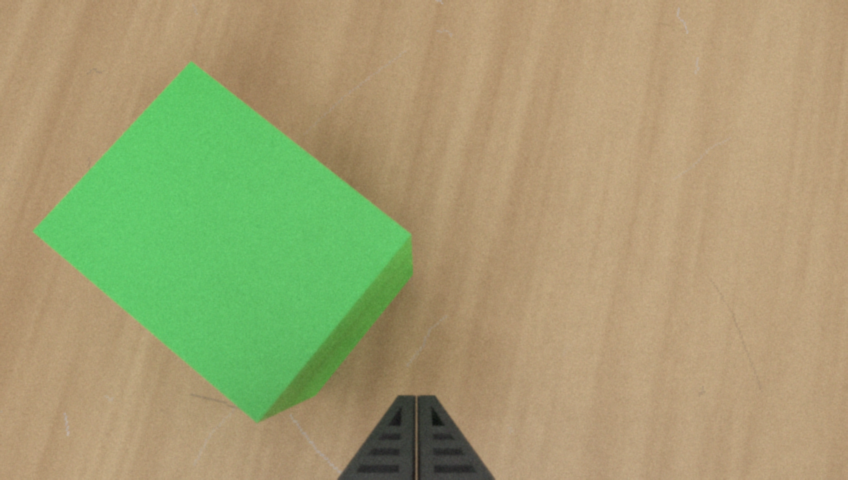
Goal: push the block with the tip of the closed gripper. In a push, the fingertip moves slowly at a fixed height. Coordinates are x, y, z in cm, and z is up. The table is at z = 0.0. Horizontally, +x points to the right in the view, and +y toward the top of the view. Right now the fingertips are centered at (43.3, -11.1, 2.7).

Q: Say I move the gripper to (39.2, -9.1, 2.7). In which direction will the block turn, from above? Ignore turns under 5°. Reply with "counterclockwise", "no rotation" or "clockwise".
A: clockwise

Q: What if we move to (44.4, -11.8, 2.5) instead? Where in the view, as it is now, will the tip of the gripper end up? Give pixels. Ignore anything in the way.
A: (464, 441)

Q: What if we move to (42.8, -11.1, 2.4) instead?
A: (396, 408)
